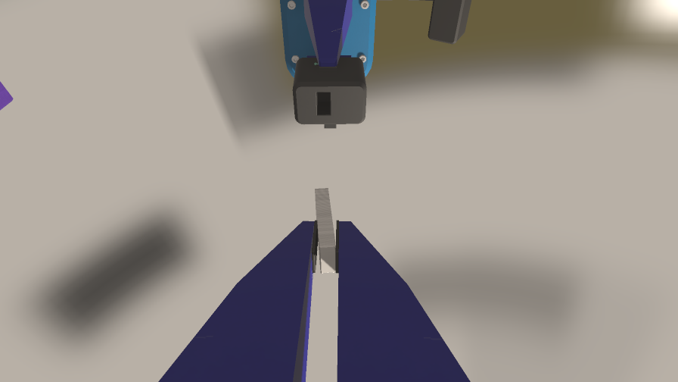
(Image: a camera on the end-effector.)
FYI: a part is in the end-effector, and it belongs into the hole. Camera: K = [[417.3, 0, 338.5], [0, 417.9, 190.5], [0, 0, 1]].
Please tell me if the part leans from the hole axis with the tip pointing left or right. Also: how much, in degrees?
4 degrees left

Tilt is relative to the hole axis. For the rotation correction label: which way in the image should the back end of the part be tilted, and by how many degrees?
Left, 4°

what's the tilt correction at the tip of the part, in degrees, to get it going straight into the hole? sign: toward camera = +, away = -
+10°

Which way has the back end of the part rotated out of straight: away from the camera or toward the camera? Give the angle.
Toward the camera, 10°

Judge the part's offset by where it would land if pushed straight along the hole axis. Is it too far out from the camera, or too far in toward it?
Too far out from the camera, 3.9 mm.

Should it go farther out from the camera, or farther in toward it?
Farther in toward the camera, 3.9 mm.
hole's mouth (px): [323, 104]
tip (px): [321, 200]
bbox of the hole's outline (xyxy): [316, 92, 330, 115]
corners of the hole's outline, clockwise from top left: [316, 92], [329, 92], [330, 114], [317, 115]
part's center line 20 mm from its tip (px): [325, 233]
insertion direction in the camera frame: [-0.02, -0.66, 0.75]
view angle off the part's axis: 33 degrees
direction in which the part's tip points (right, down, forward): [-0.09, -0.52, 0.85]
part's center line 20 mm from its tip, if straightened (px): [321, 241]
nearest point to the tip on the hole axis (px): [321, 192]
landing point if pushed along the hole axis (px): [323, 111]
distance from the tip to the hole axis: 3.9 mm
